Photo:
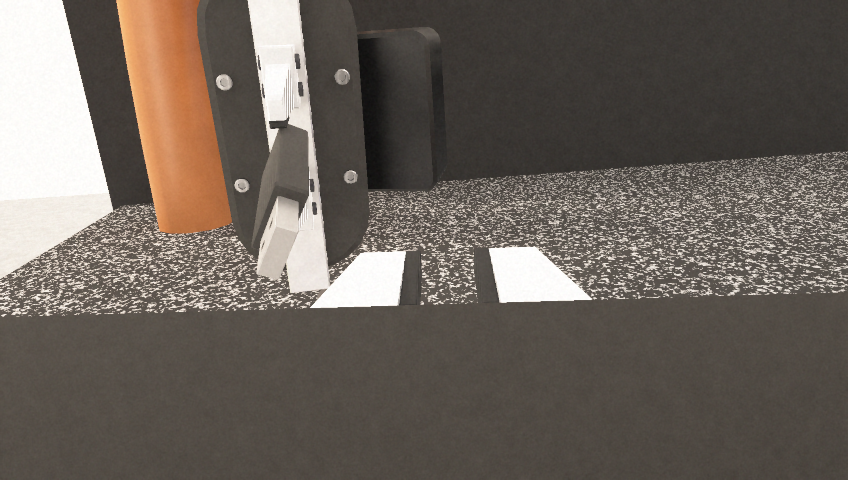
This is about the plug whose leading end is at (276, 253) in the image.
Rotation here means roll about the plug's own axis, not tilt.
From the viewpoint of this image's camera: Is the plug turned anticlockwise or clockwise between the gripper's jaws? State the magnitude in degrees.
clockwise, 26 deg

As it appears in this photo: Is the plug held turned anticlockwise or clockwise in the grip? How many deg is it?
clockwise, 26 deg

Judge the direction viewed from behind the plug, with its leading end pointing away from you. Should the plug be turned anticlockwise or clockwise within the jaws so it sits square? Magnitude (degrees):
clockwise, 26 deg

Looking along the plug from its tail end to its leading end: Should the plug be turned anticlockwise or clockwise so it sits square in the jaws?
clockwise
